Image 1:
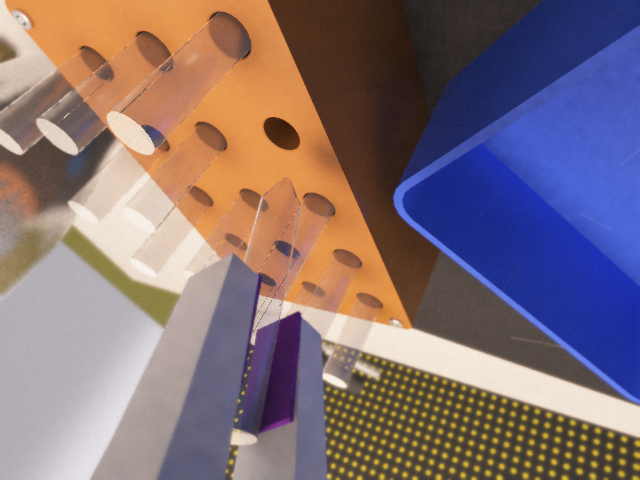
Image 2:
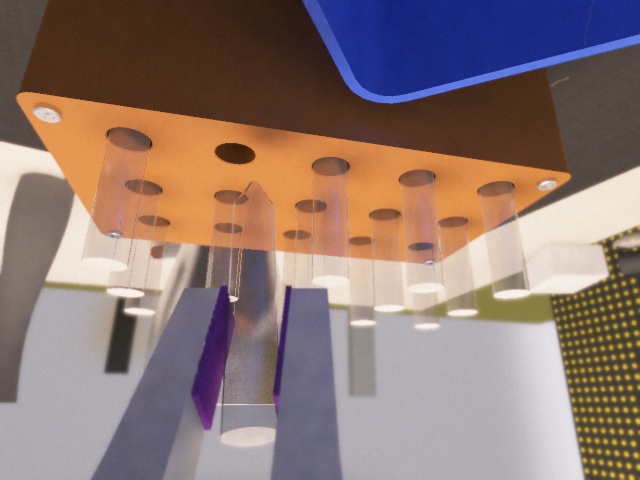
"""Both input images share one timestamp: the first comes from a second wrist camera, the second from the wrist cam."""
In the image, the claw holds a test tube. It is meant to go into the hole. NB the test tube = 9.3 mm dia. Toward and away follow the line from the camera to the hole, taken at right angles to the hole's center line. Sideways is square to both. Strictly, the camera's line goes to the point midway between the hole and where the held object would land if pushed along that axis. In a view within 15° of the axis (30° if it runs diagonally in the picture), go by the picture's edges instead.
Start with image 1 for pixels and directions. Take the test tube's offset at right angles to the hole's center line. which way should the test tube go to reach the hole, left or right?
left
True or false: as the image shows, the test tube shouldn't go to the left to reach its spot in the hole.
False
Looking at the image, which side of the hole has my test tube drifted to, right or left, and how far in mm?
Right, 7 mm
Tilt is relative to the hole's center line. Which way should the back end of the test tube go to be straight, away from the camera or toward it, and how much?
Away from the camera, 15 degrees.
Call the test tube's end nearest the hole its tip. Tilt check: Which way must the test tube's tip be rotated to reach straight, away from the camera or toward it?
The tip must be rotated 15° toward the camera.
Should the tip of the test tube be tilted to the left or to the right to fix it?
The tip should be tilted to the right.
